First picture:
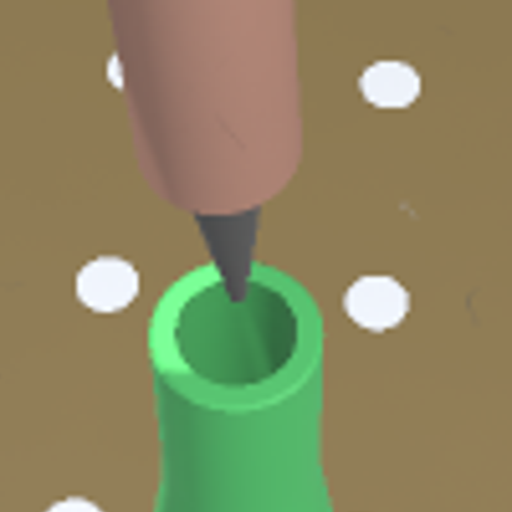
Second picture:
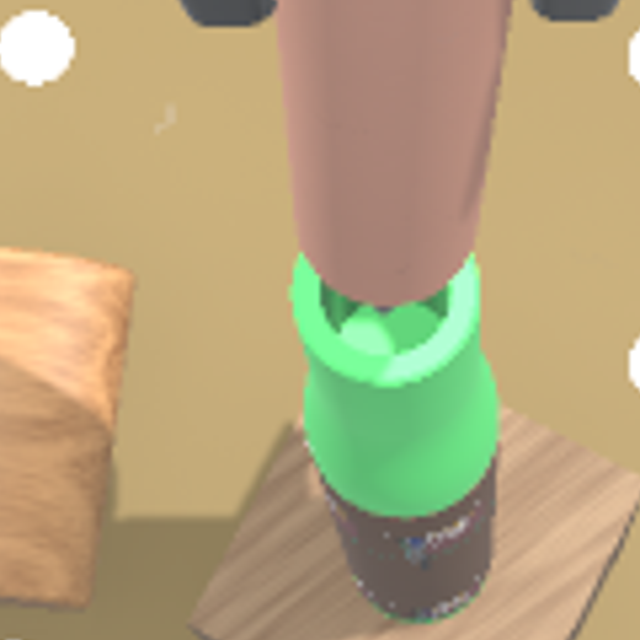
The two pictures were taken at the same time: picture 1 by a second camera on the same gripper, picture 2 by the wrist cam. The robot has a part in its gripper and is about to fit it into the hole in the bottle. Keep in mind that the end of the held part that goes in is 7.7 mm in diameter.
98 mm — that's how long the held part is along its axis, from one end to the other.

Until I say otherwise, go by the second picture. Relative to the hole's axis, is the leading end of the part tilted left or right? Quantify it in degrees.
Left, 3 deg
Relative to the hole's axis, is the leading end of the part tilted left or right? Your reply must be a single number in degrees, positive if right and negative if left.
-3
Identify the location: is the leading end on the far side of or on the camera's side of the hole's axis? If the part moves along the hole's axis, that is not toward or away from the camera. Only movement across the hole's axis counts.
Camera's side
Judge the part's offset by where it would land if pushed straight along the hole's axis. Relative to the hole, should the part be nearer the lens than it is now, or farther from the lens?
Farther
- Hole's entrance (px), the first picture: [236, 332]
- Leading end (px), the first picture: [237, 295]
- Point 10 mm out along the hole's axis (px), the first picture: [234, 271]
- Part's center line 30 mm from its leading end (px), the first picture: [212, 87]
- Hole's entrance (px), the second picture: [385, 290]
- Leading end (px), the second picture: [384, 305]
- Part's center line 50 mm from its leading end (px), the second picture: [390, 71]
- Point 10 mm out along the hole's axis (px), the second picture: [381, 255]
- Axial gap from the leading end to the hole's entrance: 3 mm
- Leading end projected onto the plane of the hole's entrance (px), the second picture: [385, 315]
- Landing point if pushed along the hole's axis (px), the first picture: [238, 312]
